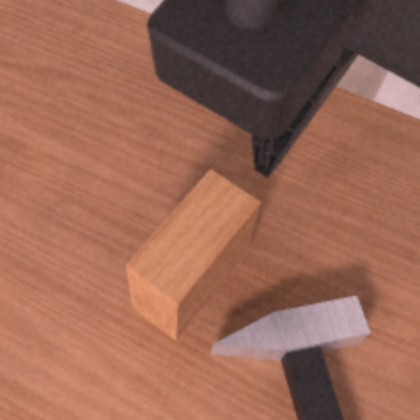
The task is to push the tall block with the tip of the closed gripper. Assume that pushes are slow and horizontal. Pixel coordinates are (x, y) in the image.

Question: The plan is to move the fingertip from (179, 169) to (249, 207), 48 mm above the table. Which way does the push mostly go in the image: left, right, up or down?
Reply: right

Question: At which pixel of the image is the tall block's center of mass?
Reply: (192, 258)

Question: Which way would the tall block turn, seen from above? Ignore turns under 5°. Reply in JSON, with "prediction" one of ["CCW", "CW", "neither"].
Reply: {"prediction": "CW"}
